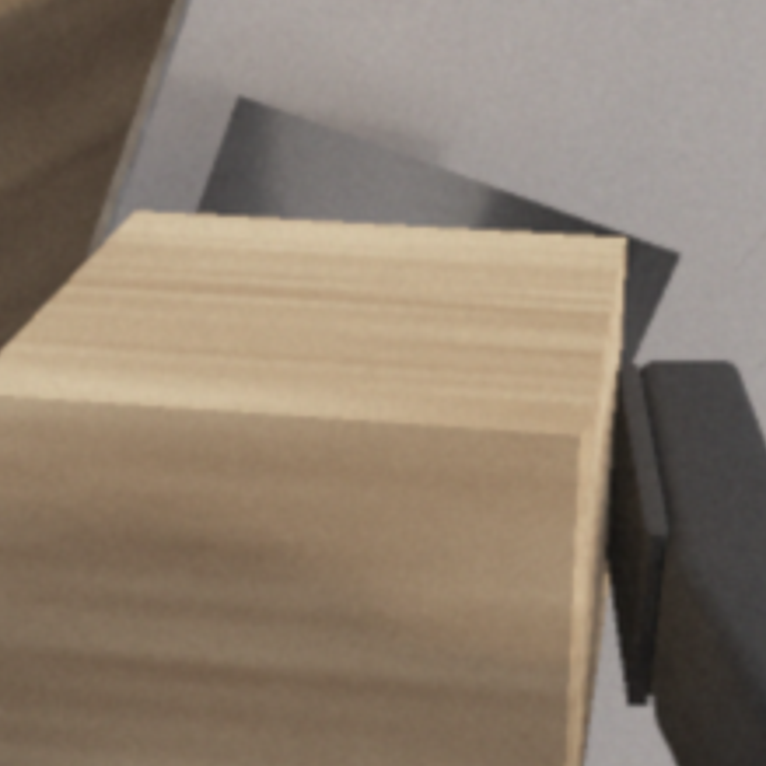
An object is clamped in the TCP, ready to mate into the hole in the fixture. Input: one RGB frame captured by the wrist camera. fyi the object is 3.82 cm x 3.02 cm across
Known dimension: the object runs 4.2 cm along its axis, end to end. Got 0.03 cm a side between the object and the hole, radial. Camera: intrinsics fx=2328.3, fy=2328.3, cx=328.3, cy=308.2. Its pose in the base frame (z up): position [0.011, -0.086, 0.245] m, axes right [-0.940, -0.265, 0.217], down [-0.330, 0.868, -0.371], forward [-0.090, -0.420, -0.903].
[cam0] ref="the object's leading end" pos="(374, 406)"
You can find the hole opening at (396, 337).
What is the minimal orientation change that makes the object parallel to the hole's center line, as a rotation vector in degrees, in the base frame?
[-2, -6, 6]

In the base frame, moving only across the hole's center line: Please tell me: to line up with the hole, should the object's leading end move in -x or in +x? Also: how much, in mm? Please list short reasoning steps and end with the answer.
Move right ≈ 1.5 mm, along [-0.95, -0.21, 0.22]
Move away from the camera ≈ -0.5 mm, along [-0.30, 0.65, -0.69]
x: 1.5 × -0.95 + -0.5 × -0.3 = -1.3 mm
Answer: -x, 1.3 mm

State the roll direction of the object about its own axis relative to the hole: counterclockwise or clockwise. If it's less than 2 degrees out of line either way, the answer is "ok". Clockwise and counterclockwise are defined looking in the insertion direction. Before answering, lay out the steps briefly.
Across its leading end, its midline runs from (146, 390) to (609, 422)
Matched to the hole, that would run from (158, 317) to (592, 496)
So it's rolled about 20° counterclockwise
Answer: counterclockwise

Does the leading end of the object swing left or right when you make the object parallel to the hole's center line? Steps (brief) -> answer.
Leading end at (374, 406)
30 mm back along its center line: (305, 558)
If it were straight, that would be at (362, 591)
The difference has a component of 58.5 px left
At about 14.88 px/mm, that's 58.5 / 14.88 = 3.9 mm
Its back end leans asin(3.9 / 30) = 7° that way, so its leading end points right
Answer: left

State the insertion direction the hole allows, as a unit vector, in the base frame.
[0.00, -0.73, -0.69]

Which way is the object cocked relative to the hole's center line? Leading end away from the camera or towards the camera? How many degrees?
away, 4 degrees

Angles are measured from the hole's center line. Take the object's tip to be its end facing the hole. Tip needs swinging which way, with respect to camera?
Toward the camera.
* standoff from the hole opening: 13.1 mm
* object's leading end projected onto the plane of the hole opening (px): (378, 342)
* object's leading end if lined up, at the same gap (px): (393, 401)
